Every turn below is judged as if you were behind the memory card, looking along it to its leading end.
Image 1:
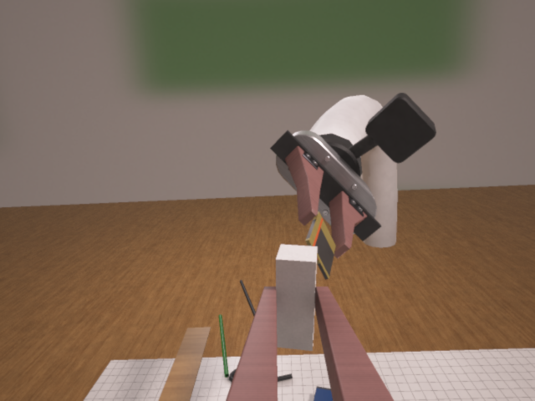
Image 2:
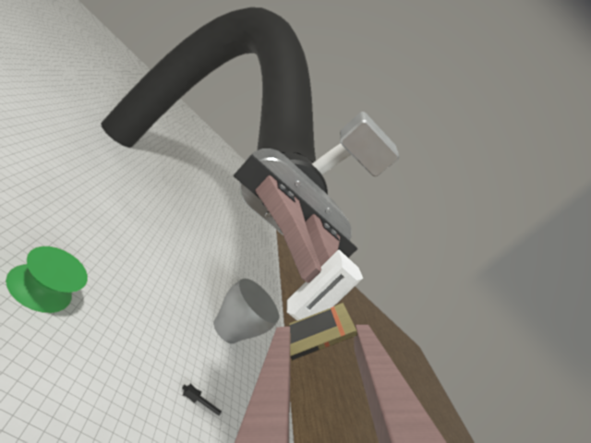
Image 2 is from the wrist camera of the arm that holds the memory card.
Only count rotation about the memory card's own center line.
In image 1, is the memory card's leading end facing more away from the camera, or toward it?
toward
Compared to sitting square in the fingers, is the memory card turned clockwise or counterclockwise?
counterclockwise
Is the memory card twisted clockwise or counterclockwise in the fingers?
counterclockwise
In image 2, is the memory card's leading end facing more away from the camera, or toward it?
away
